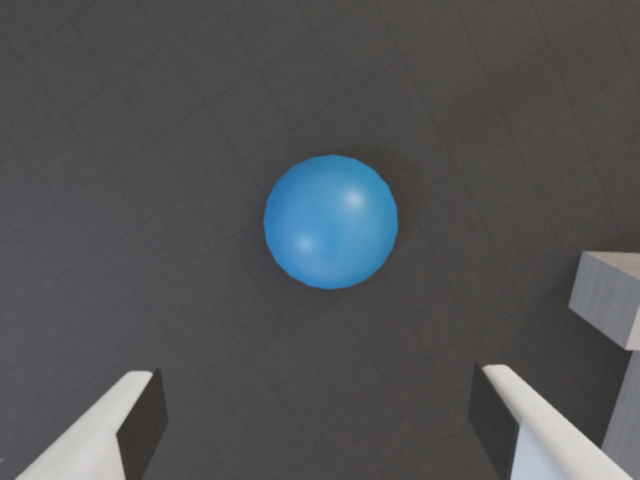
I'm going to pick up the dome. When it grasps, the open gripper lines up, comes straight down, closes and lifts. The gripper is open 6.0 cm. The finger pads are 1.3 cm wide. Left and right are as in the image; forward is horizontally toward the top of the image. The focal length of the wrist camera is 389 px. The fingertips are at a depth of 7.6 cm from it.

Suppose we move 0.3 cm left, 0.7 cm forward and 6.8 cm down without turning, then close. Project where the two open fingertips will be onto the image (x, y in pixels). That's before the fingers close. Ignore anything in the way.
[225, 248] and [393, 245]

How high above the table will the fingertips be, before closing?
1.6 cm

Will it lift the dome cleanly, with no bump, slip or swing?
No.
